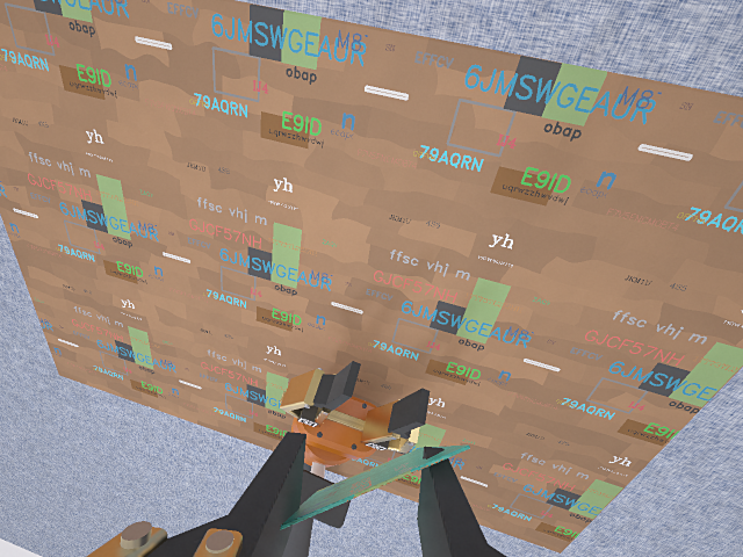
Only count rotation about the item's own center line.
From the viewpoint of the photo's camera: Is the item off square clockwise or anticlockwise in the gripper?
anticlockwise
